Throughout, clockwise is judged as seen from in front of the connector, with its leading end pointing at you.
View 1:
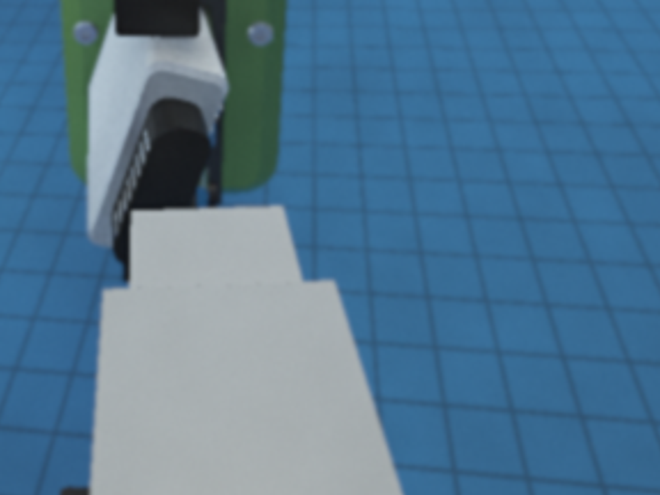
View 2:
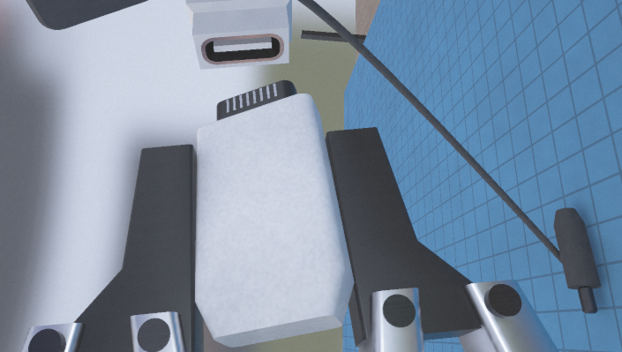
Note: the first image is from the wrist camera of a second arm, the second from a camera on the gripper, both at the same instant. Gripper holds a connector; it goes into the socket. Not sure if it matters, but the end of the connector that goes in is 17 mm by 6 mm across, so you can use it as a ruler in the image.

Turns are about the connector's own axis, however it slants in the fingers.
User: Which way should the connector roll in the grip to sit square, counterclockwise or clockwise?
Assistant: Counterclockwise
